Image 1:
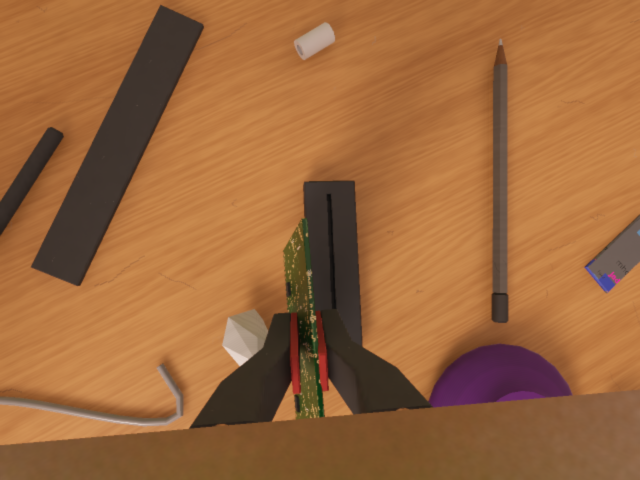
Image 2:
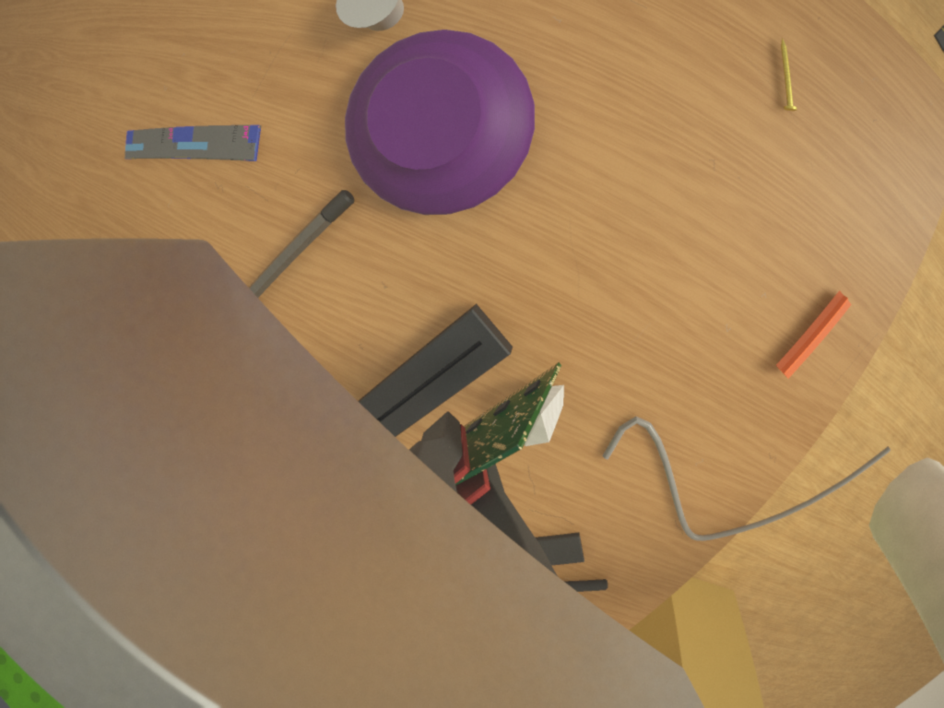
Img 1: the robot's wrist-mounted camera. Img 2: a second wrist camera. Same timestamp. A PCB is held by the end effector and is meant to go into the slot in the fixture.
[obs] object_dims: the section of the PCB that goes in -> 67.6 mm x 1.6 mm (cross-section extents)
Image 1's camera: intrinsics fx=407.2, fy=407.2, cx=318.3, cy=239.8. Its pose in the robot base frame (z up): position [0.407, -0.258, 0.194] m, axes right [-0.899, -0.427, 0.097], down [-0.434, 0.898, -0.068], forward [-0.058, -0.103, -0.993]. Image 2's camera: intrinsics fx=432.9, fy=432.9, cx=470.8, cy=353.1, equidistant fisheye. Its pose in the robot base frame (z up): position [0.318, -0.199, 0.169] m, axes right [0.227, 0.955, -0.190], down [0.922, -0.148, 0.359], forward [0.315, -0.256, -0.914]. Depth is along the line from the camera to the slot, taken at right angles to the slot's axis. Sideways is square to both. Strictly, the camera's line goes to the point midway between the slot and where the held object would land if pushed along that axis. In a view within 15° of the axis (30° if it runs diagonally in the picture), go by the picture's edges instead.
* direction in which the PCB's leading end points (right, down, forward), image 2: [0.36, -0.36, 0.86]
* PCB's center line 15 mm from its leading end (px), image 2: x=478, y=428
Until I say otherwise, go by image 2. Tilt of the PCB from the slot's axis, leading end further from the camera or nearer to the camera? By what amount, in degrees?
nearer, 5°
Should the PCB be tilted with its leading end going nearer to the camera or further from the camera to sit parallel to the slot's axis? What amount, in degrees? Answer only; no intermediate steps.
further, 5°
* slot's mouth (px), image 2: x=422, y=387
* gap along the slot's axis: 17 mm
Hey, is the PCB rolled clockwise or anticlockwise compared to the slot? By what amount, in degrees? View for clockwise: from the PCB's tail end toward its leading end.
anticlockwise, 2°
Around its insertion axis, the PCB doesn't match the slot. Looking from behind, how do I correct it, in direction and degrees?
Clockwise by 2°
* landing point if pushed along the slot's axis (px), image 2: x=497, y=390
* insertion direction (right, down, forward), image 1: [-0.10, 0.07, 0.99]
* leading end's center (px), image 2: x=492, y=409
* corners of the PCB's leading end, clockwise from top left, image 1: x=282, y=254, x=286, y=253, x=299, y=415, x=295, y=415
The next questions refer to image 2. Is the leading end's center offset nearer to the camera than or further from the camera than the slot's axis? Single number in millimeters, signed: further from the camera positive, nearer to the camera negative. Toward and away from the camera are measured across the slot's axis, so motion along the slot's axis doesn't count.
-15
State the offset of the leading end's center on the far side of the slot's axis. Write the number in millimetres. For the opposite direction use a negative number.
-15
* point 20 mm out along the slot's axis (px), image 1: x=338, y=266
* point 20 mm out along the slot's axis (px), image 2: x=407, y=408
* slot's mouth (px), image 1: x=332, y=266
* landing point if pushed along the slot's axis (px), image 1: x=289, y=325
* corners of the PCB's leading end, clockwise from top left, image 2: x=436, y=442, x=556, y=363, x=559, y=367, x=439, y=445
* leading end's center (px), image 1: x=290, y=331
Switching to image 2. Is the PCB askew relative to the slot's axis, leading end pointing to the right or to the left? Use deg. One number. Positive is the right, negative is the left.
9
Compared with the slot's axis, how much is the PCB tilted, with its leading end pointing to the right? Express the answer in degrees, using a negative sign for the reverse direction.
9
